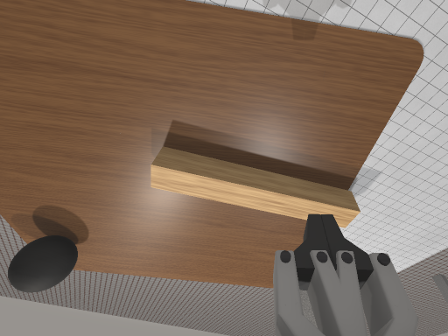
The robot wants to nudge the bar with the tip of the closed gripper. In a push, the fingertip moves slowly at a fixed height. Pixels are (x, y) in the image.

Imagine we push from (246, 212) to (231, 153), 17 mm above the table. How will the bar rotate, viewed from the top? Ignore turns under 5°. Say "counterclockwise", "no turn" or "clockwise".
clockwise

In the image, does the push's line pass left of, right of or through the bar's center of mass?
Left of it

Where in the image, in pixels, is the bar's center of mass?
(259, 189)

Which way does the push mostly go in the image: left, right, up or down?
up
